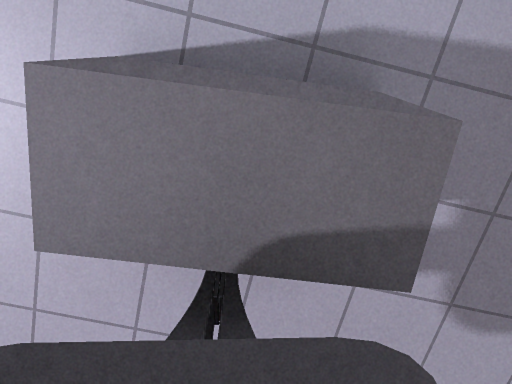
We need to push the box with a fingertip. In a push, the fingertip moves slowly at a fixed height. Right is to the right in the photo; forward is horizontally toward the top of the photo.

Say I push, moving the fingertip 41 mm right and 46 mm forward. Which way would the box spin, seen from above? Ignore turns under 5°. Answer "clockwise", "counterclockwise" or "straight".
counterclockwise

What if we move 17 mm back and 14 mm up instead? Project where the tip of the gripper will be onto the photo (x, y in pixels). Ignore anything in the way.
(220, 363)
